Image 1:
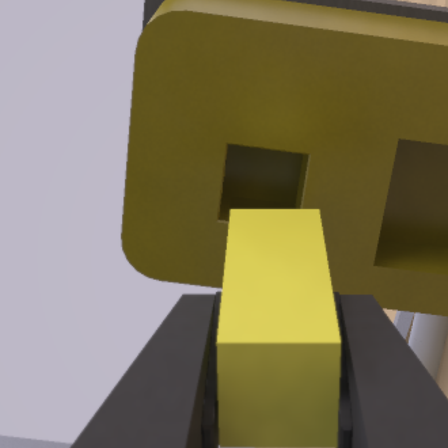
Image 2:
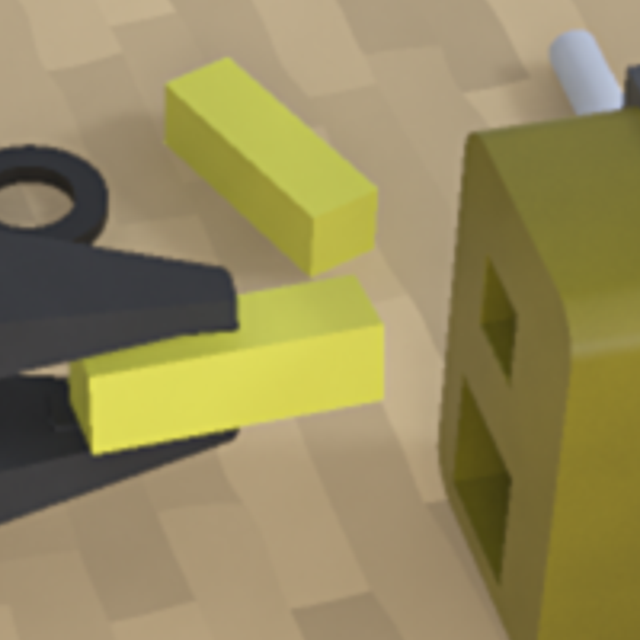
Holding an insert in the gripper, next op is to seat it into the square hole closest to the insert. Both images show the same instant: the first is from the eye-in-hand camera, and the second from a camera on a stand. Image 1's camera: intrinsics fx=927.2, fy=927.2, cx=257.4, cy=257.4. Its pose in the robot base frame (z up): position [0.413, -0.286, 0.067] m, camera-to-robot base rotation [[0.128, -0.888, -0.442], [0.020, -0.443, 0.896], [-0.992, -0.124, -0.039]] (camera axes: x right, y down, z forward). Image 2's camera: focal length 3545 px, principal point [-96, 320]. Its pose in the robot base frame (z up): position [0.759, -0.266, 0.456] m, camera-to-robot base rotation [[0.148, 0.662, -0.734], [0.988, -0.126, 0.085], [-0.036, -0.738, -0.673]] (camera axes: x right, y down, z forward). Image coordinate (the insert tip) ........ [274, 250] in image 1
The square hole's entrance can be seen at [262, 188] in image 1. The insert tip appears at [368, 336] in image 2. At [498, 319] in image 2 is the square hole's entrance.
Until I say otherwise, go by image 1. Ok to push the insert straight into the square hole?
Not yet. Turn the insert 8 degrees clockwise, as seen from its rear end. Move the insert 2.3 mm left and 4.0 mm closer to the camera. Then guide it straight in.
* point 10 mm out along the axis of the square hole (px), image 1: [262, 206]
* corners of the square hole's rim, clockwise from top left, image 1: [227, 144], [309, 155], [297, 230], [218, 220]
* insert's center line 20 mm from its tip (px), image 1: [276, 298]
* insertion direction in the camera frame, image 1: [0.01, -0.40, 0.91]
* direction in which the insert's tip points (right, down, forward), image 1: [0.01, -0.38, 0.92]
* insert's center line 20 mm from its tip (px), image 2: [251, 358]
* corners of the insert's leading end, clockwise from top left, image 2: [354, 274], [383, 324], [383, 400], [354, 348]
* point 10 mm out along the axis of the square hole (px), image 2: [439, 329]
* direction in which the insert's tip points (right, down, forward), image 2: [0.98, -0.17, 0.13]
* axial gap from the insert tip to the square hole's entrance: 20.7 mm
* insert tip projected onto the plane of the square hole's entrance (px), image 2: [489, 317]
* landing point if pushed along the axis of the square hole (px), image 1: [274, 208]
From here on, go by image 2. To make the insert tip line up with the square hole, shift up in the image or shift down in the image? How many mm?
0.6 mm down
